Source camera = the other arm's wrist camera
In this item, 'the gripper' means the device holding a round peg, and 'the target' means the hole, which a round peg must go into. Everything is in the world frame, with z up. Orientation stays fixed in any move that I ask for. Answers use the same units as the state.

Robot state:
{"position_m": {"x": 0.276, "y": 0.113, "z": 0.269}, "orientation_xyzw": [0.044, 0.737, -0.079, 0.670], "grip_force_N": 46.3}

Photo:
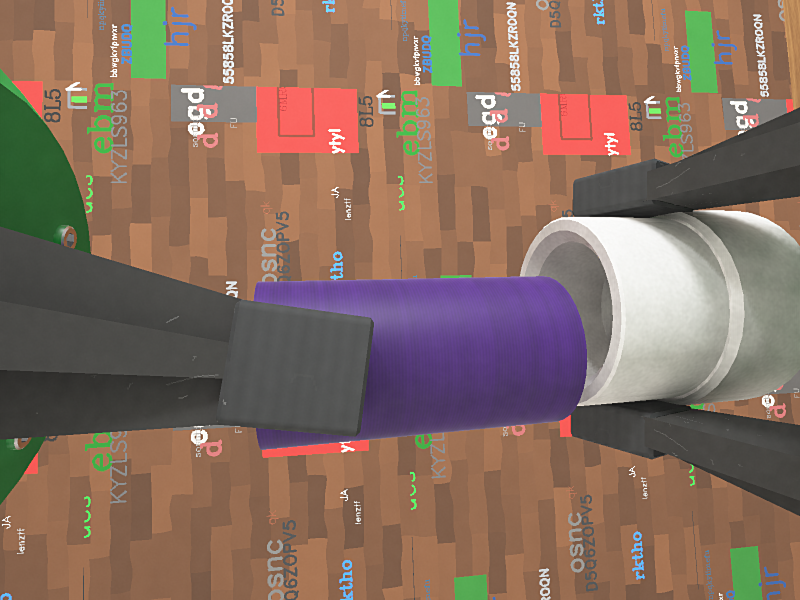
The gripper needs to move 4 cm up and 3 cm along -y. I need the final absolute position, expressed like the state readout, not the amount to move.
{"x": 0.276, "y": 0.083, "z": 0.309}
